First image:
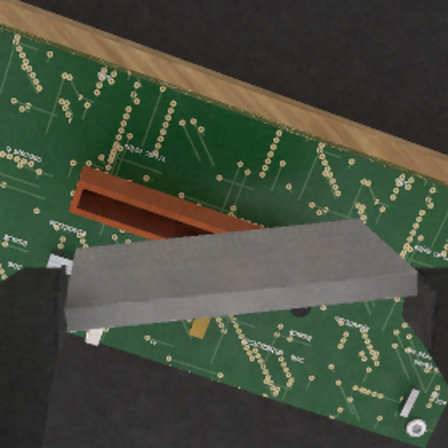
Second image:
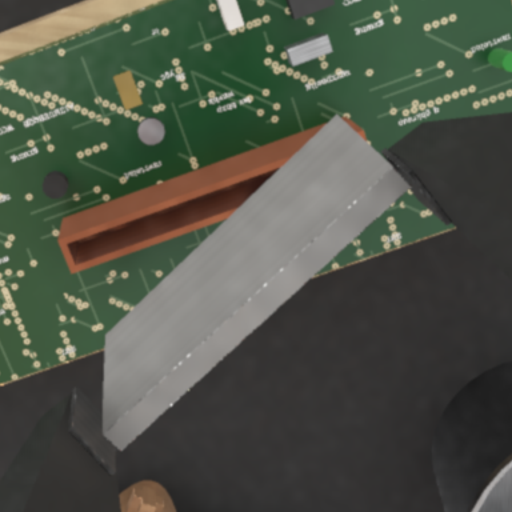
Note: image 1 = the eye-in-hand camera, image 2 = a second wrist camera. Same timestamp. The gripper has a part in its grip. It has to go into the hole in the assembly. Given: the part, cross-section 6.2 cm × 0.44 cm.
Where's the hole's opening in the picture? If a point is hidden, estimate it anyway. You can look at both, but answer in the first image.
(207, 241)

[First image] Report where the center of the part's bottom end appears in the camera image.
(217, 243)

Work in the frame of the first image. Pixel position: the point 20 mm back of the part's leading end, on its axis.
(228, 270)

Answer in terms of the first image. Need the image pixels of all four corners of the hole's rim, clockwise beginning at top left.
(83, 188), (334, 274), (326, 293), (76, 208)

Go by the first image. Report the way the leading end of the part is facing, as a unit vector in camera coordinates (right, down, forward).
[-0.01, -0.25, 0.97]

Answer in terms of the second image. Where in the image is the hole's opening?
(214, 203)

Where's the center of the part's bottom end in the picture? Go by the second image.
(224, 235)

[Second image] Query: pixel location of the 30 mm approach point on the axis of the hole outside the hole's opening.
(228, 248)

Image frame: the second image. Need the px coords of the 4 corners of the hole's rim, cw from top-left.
(66, 243), (358, 139), (365, 162), (75, 265)

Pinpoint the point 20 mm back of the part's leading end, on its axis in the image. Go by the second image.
(236, 273)

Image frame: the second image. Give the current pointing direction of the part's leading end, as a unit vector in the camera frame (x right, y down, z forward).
[-0.01, -0.31, 0.95]

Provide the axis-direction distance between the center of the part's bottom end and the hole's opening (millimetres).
11.7

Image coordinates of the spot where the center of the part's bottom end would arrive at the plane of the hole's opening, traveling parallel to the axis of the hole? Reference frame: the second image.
(219, 219)

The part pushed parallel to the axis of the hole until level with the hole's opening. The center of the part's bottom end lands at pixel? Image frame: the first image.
(212, 228)

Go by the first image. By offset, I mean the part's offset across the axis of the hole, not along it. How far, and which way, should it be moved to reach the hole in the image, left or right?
2.2 mm left

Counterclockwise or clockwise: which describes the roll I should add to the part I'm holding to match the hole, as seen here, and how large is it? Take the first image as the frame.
Clockwise, 25°.

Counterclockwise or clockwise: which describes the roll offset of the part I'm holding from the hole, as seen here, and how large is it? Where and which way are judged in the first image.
Counterclockwise, 25°.

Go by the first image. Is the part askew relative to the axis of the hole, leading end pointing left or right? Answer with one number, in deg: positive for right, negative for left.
-1

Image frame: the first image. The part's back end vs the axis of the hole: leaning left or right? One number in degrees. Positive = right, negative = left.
1

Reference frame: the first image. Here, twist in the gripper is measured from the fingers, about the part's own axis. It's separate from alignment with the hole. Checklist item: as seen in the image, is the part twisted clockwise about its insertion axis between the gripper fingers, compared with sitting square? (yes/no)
No

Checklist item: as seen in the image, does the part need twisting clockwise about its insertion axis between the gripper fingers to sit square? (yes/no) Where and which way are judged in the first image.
Yes

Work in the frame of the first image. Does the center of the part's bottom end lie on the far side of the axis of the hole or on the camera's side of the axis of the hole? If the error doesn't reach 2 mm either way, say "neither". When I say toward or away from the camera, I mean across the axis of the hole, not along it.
camera's side

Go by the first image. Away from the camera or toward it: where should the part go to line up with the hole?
Away from it

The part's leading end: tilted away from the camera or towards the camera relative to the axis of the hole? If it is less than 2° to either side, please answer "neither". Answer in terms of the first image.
neither

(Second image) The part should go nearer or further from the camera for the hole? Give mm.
Nearer, 3.5 mm.
